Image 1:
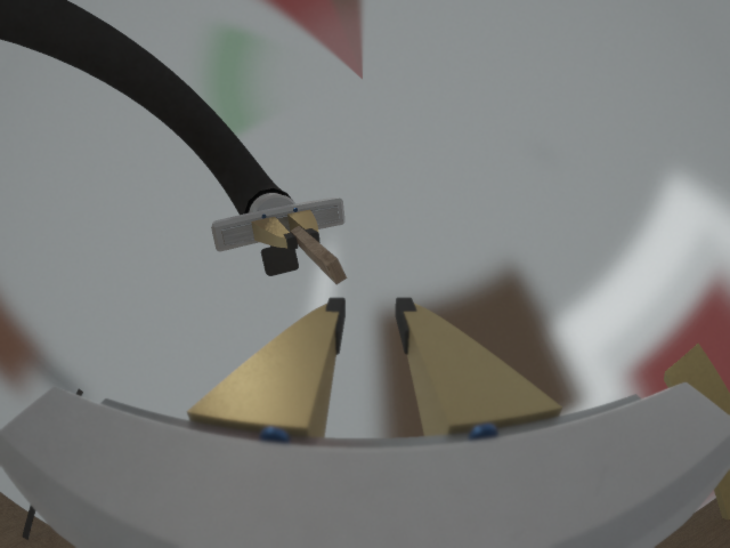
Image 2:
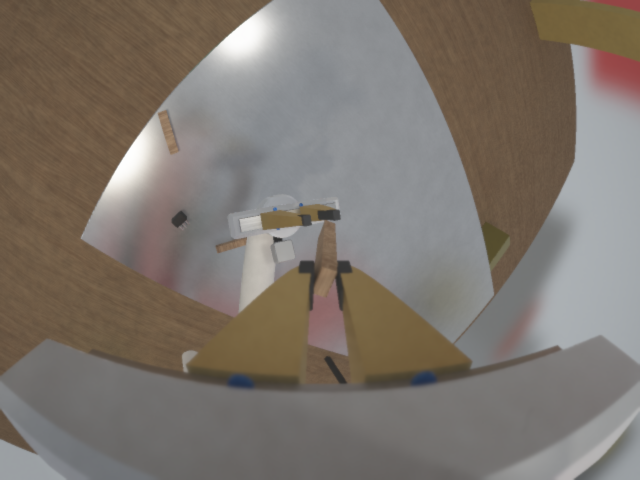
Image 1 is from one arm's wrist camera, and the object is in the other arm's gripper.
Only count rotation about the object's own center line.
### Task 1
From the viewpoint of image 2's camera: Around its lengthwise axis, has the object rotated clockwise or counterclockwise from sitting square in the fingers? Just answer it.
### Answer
Clockwise
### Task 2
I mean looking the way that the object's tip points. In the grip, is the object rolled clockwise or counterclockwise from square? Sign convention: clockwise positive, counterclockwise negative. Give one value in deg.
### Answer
19.4
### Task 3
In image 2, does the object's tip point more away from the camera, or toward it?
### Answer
Away
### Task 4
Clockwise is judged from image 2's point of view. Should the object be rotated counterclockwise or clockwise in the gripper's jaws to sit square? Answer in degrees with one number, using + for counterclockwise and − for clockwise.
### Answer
19.4
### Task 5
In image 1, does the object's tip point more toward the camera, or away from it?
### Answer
Toward
